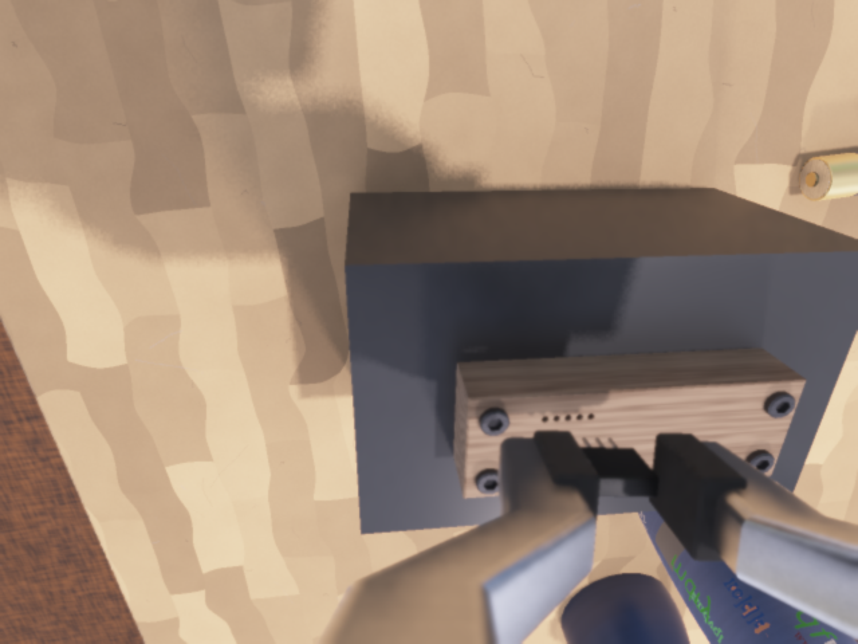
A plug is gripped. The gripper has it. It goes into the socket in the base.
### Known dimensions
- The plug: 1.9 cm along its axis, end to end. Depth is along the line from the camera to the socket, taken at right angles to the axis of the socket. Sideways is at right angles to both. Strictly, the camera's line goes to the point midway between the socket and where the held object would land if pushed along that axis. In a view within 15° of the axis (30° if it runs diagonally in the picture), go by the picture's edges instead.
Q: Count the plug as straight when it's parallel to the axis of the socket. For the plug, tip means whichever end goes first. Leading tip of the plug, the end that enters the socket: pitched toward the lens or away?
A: Away
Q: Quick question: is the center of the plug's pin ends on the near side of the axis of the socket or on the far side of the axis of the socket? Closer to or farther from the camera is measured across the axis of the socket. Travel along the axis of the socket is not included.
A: Near side
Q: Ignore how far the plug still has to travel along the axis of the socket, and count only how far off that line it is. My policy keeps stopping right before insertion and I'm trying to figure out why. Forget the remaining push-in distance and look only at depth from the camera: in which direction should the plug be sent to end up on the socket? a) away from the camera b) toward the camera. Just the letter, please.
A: a
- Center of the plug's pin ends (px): (584, 439)
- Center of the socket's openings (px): (568, 418)
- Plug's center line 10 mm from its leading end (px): (599, 462)
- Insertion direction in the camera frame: [-0.11, -0.43, 0.90]
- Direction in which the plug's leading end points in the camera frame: [0.01, -0.19, 0.98]
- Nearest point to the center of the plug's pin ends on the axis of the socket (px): (584, 445)
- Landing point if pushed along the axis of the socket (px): (568, 412)
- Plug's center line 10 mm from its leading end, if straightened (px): (604, 474)
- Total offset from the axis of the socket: 2 mm
